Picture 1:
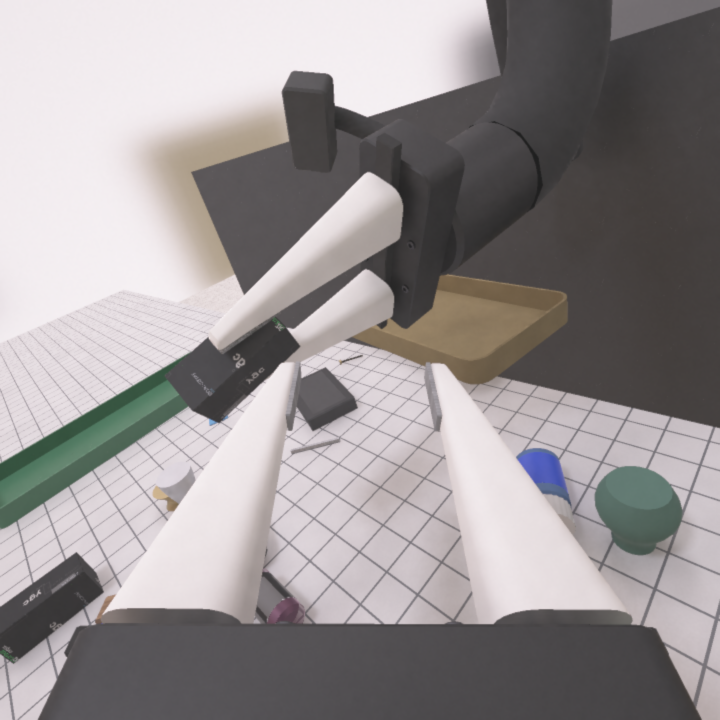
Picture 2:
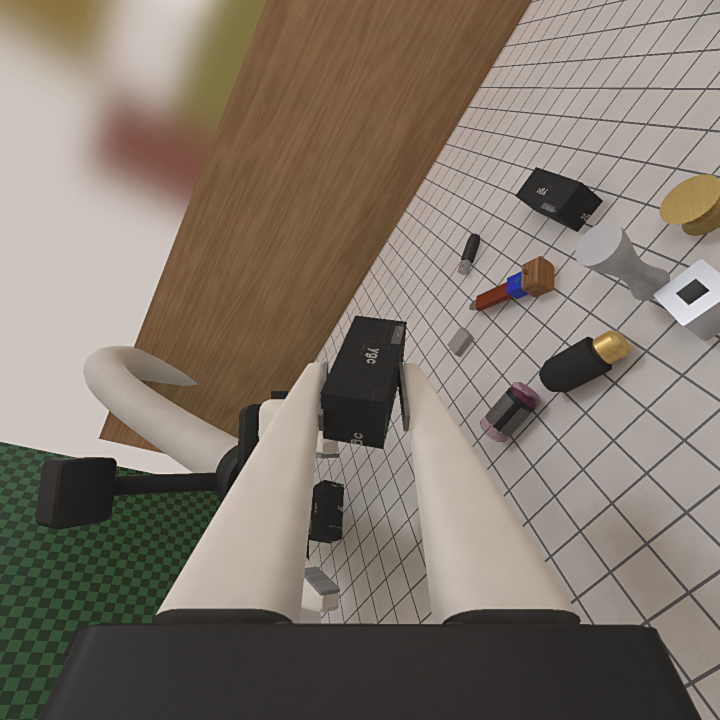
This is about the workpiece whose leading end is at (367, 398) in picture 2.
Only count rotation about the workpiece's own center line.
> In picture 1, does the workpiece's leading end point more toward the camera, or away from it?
toward
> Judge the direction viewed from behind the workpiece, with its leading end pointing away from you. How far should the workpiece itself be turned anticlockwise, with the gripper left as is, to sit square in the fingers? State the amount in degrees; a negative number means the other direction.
12.8
